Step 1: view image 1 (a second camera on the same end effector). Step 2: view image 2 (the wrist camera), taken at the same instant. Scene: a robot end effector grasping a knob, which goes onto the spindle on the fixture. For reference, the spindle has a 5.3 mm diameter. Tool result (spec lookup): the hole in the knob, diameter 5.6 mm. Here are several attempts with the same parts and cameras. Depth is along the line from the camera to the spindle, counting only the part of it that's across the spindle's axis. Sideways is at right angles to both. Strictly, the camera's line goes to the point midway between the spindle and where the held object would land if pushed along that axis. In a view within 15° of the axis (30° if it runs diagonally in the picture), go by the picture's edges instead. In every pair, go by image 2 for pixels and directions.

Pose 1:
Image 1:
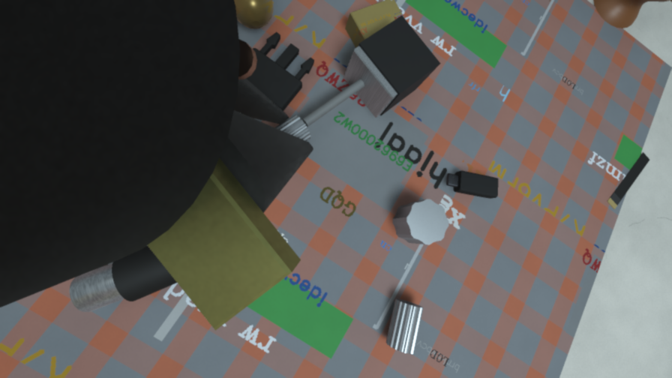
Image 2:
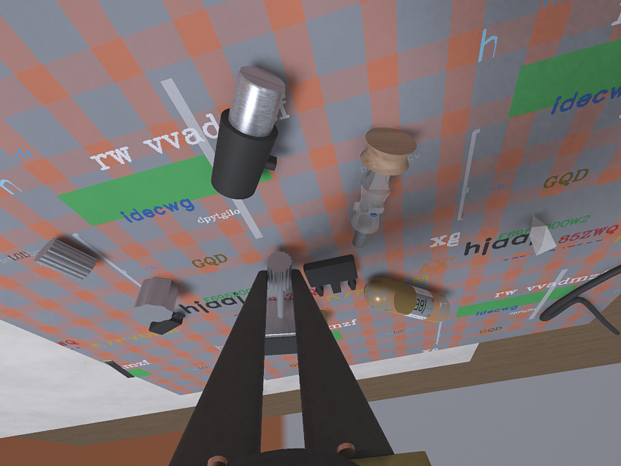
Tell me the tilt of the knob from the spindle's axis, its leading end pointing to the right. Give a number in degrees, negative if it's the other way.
-1

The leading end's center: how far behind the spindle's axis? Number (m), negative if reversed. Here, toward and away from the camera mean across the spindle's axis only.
0.0009

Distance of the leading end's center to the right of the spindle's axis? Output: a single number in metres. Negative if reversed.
-0.0007

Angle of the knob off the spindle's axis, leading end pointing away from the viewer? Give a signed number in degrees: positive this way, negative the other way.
1

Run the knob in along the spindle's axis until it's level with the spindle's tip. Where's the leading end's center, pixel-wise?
(279, 283)

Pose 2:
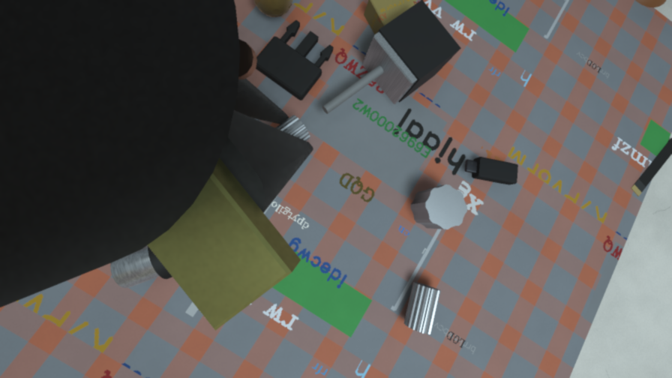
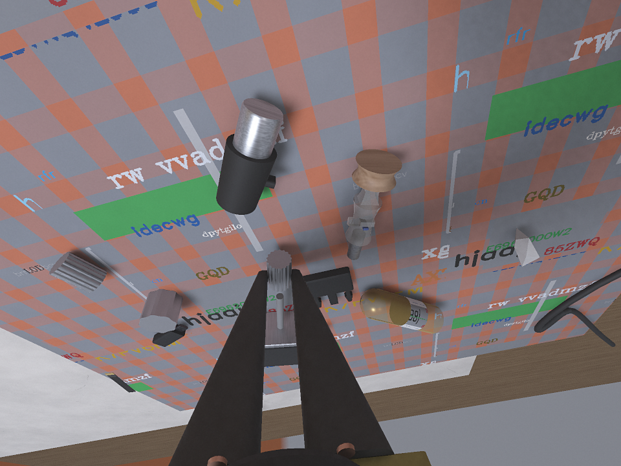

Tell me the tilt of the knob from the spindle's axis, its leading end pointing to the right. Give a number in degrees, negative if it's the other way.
0

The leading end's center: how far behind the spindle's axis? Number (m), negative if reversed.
0.0000

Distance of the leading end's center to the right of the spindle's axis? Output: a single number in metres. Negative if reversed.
0.0000

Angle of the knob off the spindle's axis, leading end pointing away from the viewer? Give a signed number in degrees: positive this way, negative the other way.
0

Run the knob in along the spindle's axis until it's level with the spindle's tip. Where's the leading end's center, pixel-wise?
(279, 296)

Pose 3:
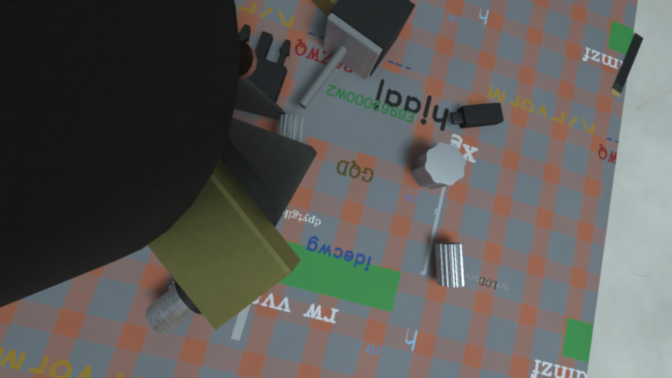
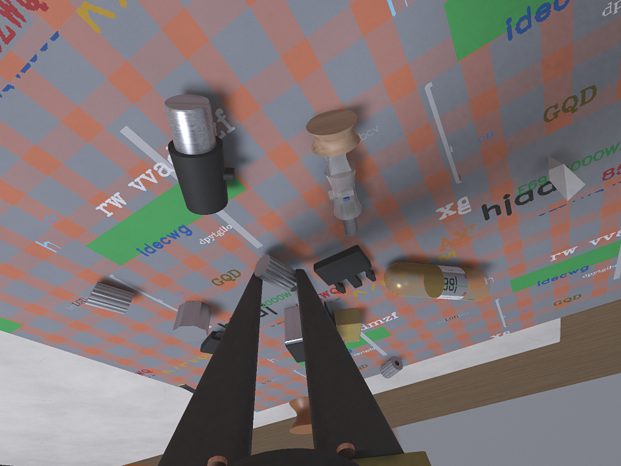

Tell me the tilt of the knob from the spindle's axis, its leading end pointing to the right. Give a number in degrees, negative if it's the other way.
27

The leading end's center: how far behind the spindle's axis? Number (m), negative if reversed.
0.0000

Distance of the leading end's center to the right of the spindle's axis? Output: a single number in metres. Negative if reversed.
-0.0001

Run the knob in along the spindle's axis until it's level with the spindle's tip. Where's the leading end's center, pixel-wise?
(293, 288)

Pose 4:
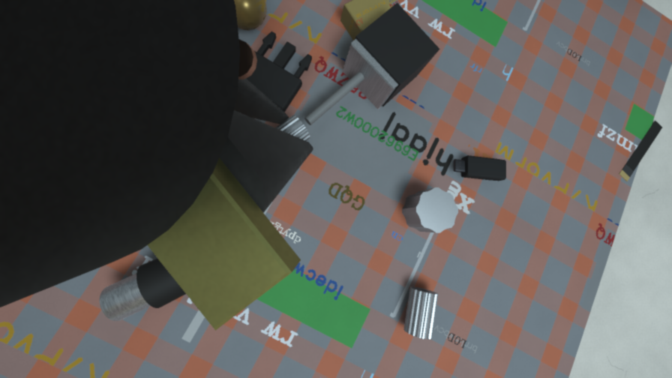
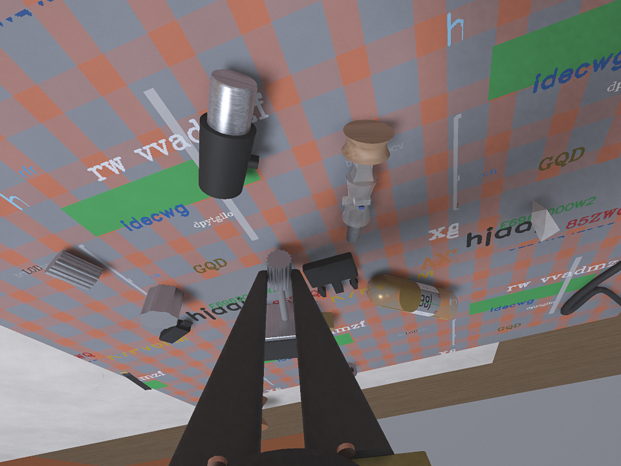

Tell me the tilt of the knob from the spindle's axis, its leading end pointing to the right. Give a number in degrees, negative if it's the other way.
-5

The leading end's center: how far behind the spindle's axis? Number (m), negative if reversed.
0.0001

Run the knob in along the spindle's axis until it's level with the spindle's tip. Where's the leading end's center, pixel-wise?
(280, 286)

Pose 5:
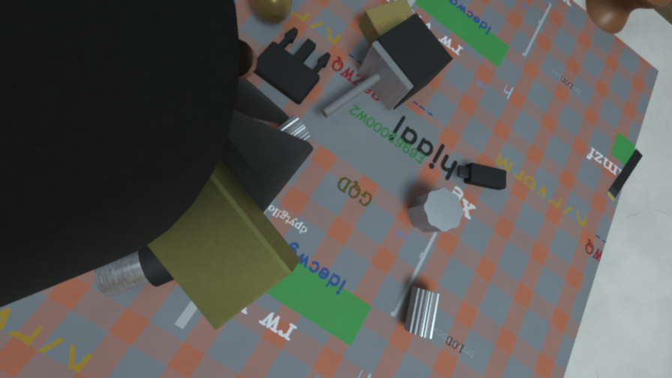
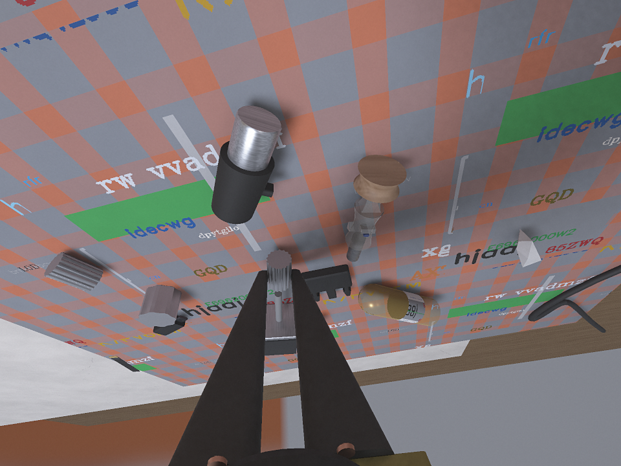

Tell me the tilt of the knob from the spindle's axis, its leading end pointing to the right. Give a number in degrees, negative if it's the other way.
0

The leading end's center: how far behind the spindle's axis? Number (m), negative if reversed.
0.0002

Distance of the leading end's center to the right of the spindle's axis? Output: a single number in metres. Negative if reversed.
0.0011

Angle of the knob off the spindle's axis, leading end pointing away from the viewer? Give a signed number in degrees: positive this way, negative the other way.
-6

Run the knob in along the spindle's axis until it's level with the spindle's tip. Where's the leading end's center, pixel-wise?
(279, 293)
